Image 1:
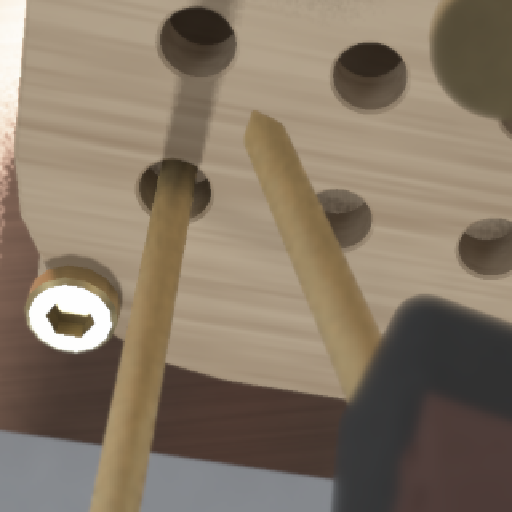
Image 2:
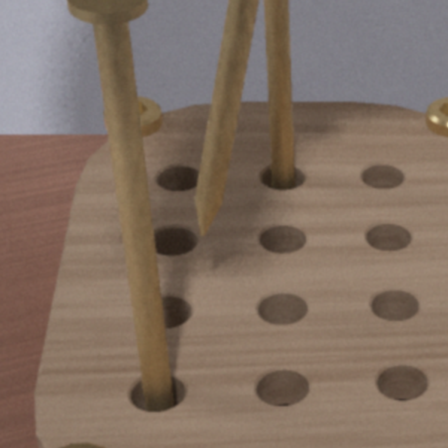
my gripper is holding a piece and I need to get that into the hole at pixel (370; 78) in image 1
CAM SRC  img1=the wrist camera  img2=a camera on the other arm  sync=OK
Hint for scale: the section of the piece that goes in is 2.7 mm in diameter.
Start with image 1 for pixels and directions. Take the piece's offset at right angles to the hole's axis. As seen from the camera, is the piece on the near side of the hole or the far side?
near
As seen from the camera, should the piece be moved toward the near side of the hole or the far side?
far
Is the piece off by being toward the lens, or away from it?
Toward the lens, 2 mm.
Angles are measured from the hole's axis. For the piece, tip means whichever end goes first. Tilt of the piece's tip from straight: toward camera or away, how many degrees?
Away, 6.0°
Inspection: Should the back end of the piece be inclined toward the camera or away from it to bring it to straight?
The back end should be inclined 6.0° away from the camera.
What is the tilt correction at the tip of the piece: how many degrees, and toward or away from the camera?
6.0° toward the camera
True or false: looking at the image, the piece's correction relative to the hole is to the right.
True
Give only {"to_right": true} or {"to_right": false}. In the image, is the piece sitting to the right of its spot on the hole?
{"to_right": false}
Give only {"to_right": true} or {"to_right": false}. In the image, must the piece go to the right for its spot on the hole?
{"to_right": true}
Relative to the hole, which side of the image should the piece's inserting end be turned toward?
Right
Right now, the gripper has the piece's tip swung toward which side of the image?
Left
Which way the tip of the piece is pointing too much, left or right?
It points too much to the left.
